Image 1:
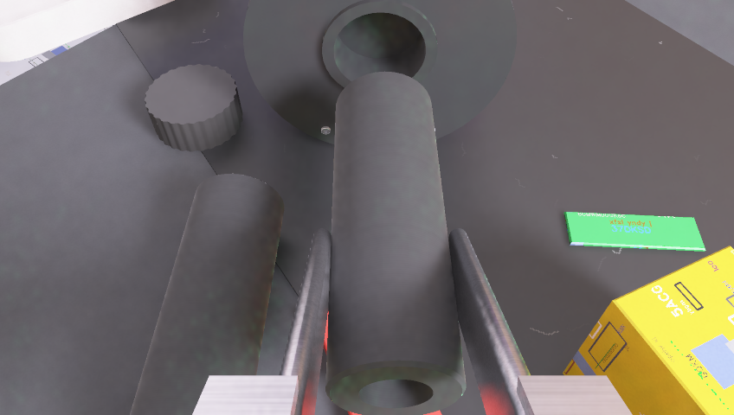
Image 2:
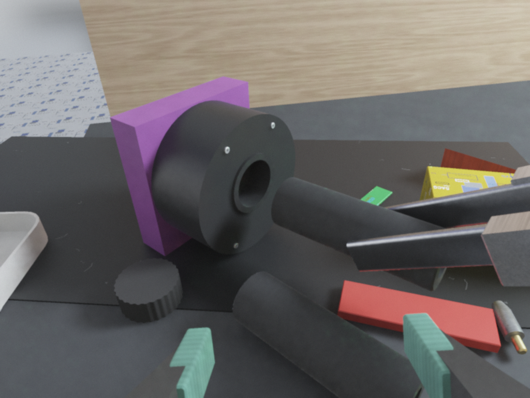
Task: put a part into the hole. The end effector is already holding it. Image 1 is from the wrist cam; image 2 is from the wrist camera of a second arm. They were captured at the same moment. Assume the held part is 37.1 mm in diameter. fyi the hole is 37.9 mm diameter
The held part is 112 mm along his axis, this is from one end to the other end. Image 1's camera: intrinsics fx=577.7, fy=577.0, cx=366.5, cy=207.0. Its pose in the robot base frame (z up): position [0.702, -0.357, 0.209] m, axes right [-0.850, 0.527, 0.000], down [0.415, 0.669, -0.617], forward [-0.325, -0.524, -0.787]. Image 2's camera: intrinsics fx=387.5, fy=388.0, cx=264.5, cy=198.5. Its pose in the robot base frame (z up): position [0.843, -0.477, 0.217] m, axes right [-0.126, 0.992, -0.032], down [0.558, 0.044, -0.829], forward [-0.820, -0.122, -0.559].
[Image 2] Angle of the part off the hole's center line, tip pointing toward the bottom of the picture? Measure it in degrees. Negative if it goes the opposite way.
1
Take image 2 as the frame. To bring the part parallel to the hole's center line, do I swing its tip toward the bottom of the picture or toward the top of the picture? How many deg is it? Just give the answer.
Up, 1 degree
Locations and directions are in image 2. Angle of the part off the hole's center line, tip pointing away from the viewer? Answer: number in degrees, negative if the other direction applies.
0
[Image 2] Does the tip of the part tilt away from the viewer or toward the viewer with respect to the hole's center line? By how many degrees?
0 degrees
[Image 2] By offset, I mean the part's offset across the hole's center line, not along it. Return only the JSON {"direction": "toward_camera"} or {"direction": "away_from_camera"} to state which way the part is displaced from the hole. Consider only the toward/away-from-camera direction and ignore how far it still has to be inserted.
{"direction": "away_from_camera"}
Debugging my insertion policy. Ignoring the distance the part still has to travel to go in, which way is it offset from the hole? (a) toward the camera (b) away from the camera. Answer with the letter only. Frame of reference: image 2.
b
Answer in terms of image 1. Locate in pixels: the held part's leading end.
(383, 110)
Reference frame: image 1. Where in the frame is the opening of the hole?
(379, 53)
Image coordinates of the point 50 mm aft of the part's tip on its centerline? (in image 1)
(387, 210)
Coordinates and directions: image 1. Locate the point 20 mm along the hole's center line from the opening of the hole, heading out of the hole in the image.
(380, 85)
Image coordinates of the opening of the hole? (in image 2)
(255, 183)
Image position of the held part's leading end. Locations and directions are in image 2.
(286, 201)
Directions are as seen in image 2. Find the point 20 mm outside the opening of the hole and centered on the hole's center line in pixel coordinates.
(275, 192)
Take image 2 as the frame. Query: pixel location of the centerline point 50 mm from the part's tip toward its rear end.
(347, 224)
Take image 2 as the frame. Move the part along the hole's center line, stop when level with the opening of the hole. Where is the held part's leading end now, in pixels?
(256, 188)
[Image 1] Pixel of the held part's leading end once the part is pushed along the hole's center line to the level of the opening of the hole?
(382, 63)
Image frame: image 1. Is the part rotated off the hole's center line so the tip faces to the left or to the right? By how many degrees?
Left, 1 degree
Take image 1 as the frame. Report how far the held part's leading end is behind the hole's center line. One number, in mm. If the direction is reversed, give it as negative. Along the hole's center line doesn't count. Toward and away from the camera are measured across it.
5.2
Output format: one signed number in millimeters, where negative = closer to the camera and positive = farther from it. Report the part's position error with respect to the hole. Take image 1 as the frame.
5.2
